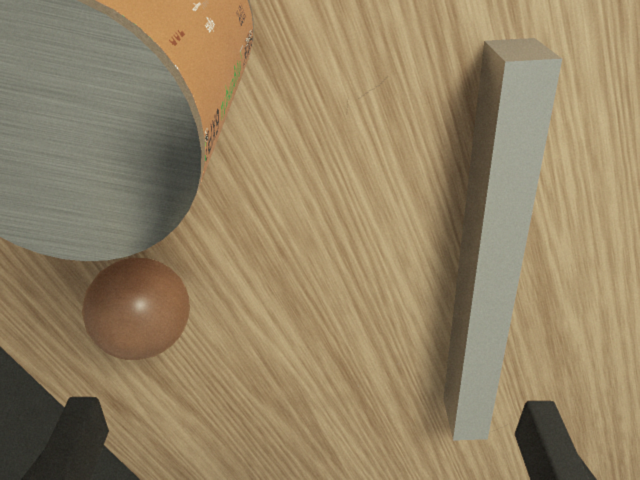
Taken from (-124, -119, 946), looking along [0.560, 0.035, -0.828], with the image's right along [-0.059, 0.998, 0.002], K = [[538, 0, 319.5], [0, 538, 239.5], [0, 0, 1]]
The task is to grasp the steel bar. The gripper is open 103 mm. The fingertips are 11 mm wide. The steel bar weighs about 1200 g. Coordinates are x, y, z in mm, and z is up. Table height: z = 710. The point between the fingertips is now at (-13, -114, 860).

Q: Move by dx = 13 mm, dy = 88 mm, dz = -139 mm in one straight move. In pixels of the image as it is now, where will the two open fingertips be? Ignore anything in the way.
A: (389, 198) and (601, 201)

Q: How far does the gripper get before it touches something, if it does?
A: All the way
